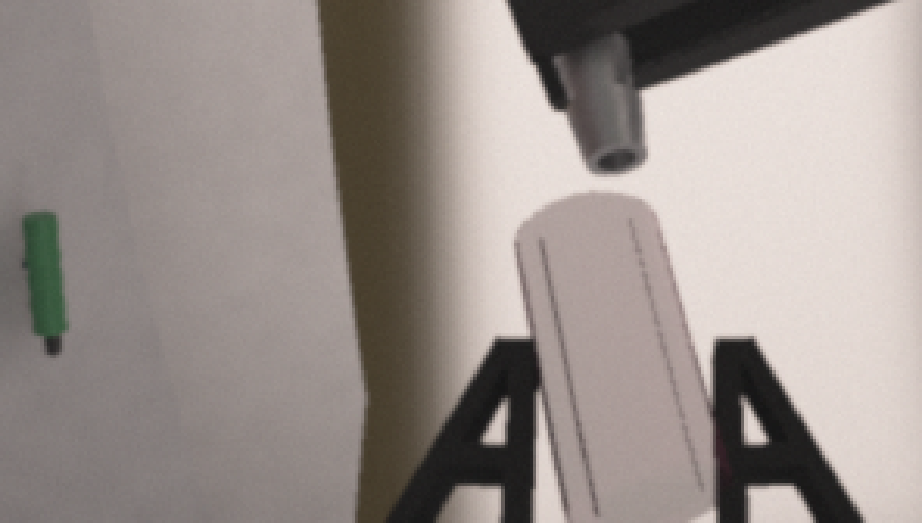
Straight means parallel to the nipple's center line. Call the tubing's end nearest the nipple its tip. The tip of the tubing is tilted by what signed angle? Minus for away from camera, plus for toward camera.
-10°
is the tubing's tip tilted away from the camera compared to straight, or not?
yes
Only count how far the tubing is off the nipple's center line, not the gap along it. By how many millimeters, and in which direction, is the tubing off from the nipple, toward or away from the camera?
7.0 mm toward the camera
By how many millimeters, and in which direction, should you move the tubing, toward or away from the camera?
7.0 mm away from the camera
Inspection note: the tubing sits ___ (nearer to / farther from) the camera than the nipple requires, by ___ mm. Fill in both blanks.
Nearer to, 7.0 mm
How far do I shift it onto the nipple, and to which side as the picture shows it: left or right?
4.4 mm to the right
